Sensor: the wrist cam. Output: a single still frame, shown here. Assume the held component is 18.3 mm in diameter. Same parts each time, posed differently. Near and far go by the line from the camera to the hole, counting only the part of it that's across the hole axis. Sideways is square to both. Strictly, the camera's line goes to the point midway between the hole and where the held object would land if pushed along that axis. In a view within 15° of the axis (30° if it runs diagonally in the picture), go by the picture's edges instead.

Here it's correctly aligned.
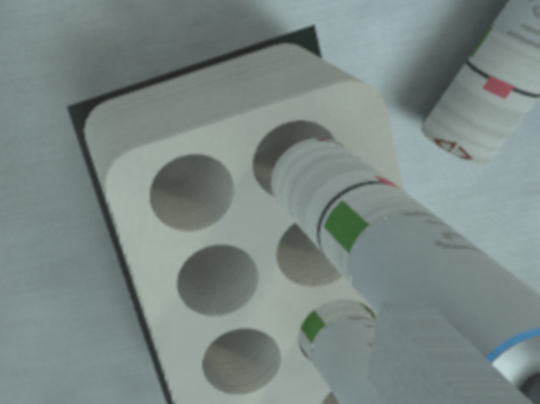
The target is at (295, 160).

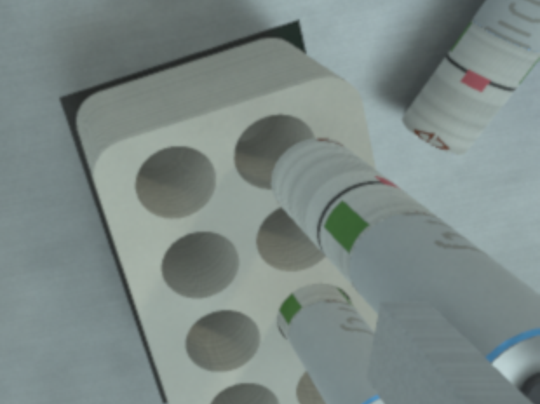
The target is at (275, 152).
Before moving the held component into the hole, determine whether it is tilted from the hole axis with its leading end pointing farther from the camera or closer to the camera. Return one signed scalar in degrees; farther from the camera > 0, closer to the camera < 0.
+1.0
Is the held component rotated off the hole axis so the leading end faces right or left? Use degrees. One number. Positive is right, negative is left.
-1.6
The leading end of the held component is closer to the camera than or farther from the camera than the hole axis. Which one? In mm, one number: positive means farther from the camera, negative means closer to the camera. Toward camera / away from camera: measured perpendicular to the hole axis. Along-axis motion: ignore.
-0.1
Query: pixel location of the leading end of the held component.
(313, 177)

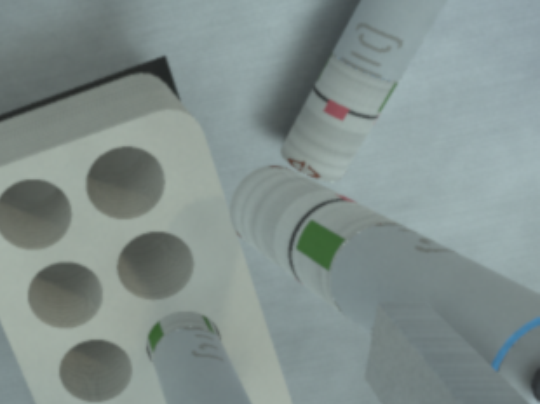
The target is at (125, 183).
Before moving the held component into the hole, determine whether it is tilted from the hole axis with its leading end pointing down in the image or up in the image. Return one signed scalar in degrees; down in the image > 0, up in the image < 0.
+5.0
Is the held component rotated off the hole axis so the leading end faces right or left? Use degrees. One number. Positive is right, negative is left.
-10.6
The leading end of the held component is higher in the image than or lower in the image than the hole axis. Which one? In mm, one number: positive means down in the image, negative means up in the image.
-4.3
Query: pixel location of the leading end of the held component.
(268, 205)

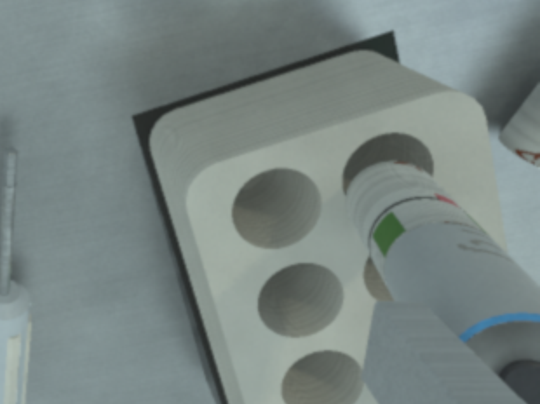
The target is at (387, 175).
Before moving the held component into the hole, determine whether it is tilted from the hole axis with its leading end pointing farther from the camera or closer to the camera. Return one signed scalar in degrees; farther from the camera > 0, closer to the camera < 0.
+16.2
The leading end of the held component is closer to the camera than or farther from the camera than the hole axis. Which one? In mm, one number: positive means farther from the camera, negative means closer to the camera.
+3.4
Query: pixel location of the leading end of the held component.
(392, 202)

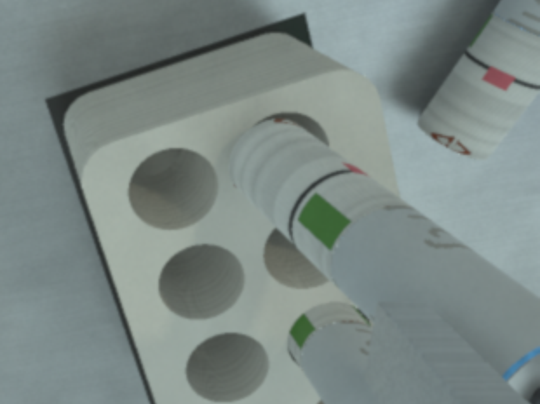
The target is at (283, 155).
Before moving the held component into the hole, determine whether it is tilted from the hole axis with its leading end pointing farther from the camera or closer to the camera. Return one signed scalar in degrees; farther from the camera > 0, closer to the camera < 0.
-11.4
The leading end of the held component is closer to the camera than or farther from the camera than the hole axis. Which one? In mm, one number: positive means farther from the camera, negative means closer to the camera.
-3.1
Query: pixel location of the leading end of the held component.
(267, 157)

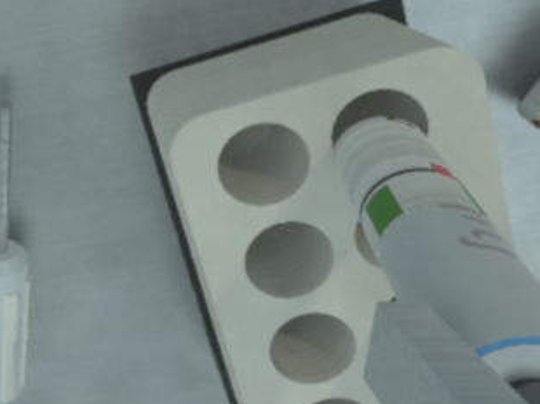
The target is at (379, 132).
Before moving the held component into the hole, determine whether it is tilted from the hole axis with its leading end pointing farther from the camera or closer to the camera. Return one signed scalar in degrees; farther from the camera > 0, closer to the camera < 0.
+2.8
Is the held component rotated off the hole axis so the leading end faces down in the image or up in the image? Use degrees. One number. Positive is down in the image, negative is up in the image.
-9.6
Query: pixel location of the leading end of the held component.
(379, 155)

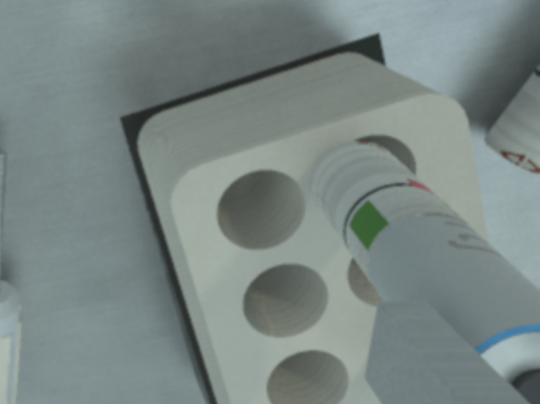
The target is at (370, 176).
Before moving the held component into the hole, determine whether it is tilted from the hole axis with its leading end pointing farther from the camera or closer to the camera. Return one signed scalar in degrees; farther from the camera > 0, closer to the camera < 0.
+6.9
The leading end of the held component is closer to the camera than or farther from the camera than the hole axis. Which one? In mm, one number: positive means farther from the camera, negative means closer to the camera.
-3.7
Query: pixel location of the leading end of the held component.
(354, 180)
